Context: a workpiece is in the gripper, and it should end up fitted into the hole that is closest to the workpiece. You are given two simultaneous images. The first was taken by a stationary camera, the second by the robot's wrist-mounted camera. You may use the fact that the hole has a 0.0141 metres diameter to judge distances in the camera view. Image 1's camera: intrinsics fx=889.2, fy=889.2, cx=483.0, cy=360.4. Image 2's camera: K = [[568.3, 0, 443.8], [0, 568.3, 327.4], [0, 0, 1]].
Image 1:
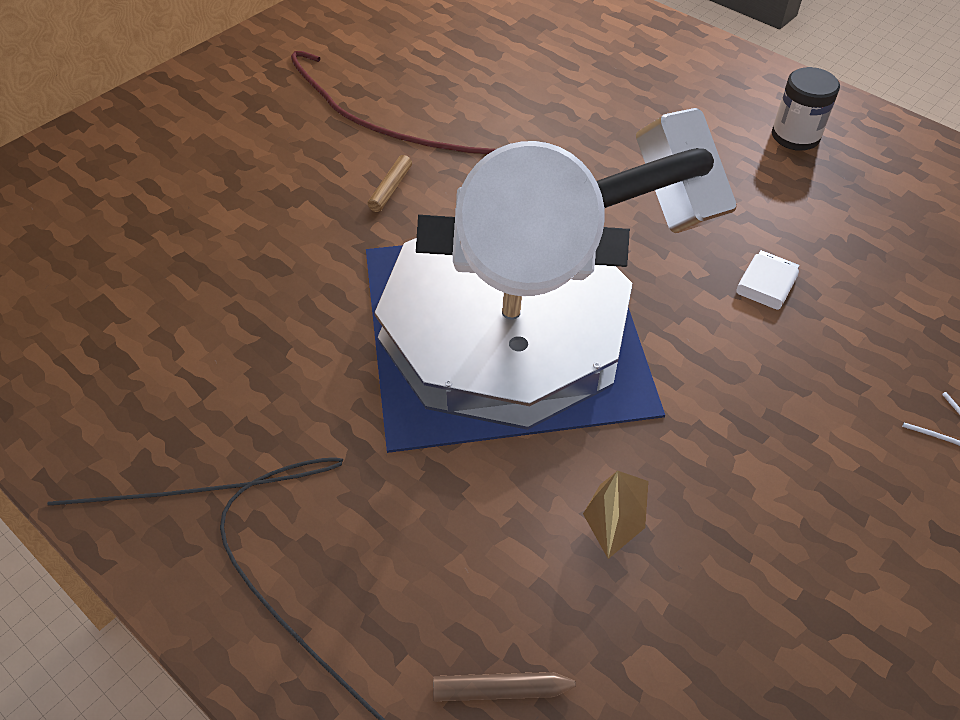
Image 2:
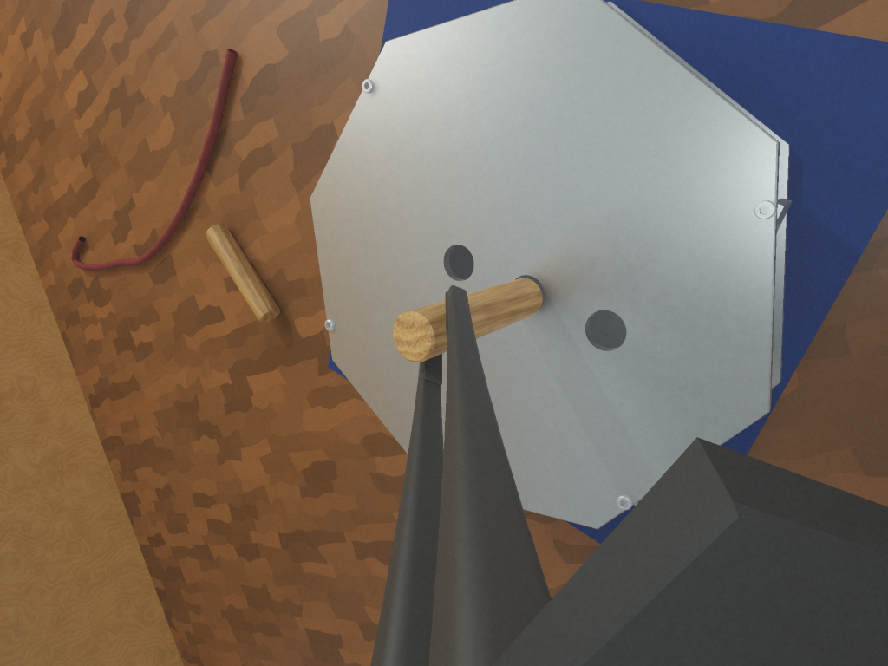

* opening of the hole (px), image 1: (511, 312)
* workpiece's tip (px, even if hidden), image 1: (511, 310)
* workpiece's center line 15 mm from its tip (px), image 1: (512, 297)
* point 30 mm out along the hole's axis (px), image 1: (512, 284)
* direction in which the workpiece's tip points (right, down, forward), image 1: [-0.04, 0.62, 0.79]
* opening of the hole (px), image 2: (526, 294)
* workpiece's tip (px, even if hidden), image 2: (525, 297)
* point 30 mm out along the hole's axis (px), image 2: (483, 311)
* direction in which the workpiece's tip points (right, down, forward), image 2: [0.56, -0.20, 0.80]
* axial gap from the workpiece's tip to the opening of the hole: 3 mm
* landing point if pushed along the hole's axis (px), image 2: (528, 295)
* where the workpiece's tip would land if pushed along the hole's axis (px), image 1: (511, 313)

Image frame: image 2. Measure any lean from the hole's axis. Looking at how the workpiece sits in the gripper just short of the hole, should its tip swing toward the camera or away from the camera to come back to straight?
Its tip should swing 2° toward the camera.

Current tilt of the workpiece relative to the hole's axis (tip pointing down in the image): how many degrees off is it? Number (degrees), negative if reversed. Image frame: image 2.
1

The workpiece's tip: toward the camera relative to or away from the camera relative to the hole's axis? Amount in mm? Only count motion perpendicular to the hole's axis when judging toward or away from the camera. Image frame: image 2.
0 mm
